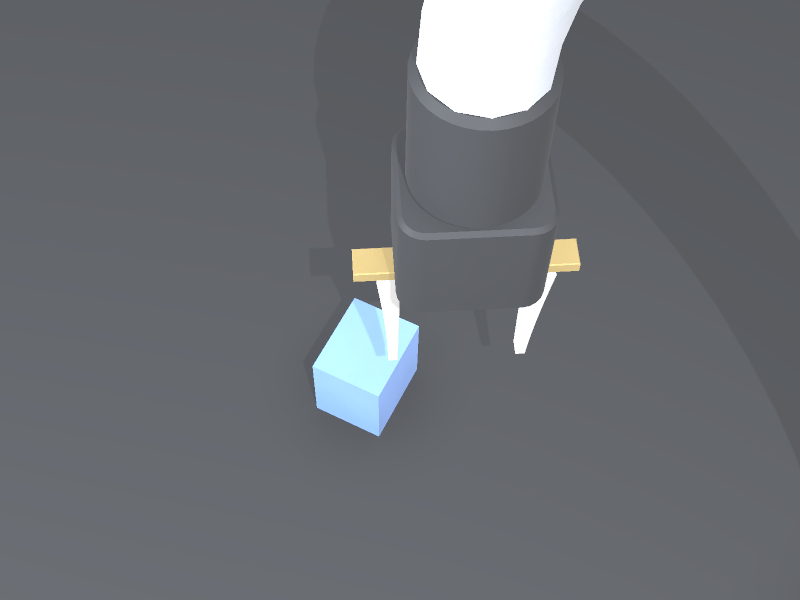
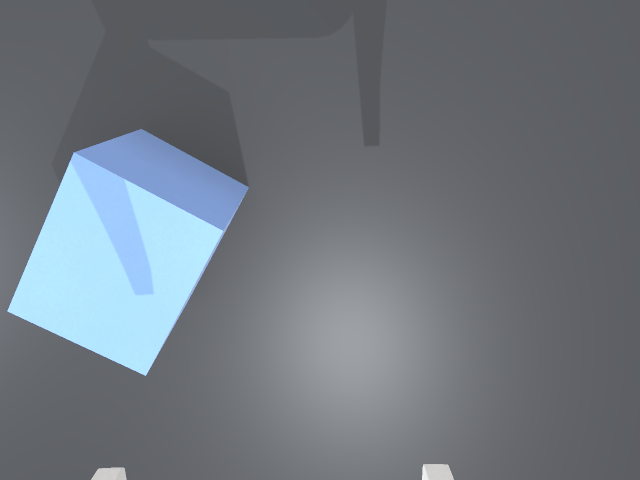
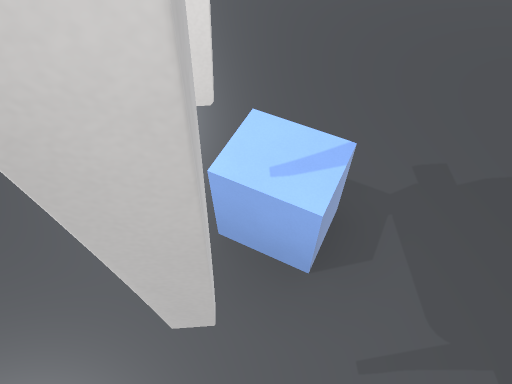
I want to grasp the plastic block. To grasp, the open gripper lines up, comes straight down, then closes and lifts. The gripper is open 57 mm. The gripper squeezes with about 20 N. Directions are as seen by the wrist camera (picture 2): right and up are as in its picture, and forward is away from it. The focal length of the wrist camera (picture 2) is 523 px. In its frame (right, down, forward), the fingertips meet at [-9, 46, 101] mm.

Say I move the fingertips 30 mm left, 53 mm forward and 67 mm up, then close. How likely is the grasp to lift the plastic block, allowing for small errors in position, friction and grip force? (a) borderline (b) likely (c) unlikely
c

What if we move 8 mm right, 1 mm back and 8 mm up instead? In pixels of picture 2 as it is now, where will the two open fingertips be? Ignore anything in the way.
[165, 443] and [463, 440]
